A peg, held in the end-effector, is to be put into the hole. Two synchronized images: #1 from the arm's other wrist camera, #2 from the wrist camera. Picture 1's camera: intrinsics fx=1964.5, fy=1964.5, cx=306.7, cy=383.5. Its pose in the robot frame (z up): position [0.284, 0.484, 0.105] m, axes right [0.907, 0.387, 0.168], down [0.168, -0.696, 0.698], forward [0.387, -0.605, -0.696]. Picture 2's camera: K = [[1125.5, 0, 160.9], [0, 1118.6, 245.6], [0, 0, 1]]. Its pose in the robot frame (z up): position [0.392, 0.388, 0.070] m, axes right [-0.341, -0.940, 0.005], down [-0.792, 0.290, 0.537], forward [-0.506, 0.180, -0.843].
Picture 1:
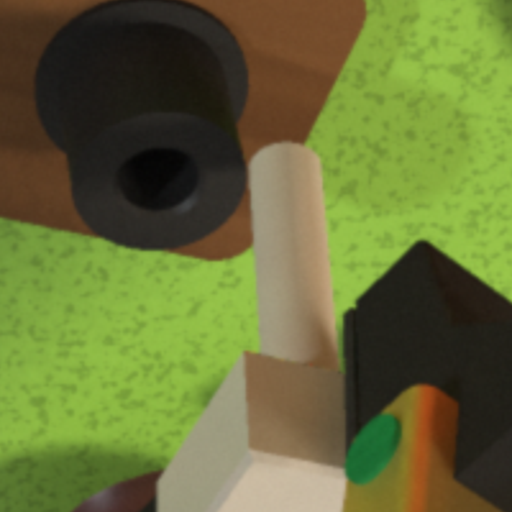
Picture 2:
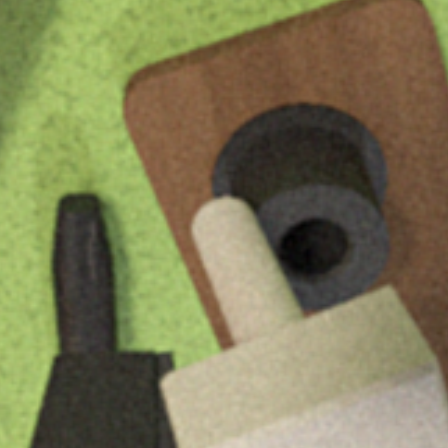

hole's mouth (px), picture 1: (159, 183)
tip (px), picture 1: (284, 167)
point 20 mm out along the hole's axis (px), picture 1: (190, 353)
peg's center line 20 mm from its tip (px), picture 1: (300, 366)
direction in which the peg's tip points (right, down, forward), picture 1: [-0.06, -0.79, 0.60]
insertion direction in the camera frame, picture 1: [-0.17, -0.70, 0.70]
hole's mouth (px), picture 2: (314, 250)
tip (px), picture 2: (223, 225)
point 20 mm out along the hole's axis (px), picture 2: (343, 384)
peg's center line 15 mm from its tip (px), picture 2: (265, 320)
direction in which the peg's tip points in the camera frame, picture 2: [-0.17, -0.52, 0.84]
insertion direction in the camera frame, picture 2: [0.00, -0.54, 0.84]
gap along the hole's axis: 3.5 mm
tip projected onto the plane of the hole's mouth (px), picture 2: (221, 205)
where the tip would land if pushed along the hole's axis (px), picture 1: (277, 140)
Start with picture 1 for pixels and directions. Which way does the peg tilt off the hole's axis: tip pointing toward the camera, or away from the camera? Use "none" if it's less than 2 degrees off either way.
toward
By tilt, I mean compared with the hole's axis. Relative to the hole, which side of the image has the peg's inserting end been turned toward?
Right
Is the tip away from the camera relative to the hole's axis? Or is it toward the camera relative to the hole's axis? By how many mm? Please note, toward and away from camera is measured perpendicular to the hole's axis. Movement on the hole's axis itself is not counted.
1.8 mm toward
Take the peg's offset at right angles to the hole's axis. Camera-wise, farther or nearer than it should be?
Nearer
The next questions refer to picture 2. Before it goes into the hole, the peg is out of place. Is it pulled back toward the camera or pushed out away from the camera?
Pulled back
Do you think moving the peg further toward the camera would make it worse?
Yes
